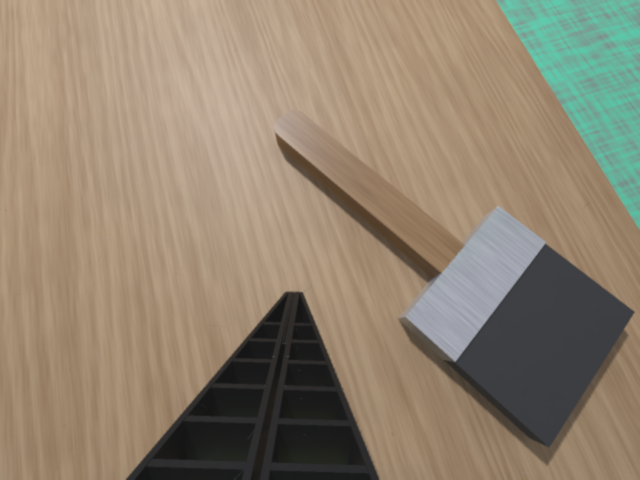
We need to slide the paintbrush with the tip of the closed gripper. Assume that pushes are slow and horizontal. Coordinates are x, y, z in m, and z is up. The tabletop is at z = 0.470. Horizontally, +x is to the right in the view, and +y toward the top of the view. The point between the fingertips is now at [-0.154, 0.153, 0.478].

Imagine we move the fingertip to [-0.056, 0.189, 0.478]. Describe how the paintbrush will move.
It slides, and turns clockwise by about 30° (seen from above).

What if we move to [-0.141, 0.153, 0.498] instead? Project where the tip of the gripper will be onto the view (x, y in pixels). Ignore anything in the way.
[322, 301]

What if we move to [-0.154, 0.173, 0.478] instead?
[295, 262]

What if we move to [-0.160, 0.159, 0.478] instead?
[279, 292]

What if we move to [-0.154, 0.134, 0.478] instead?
[292, 353]
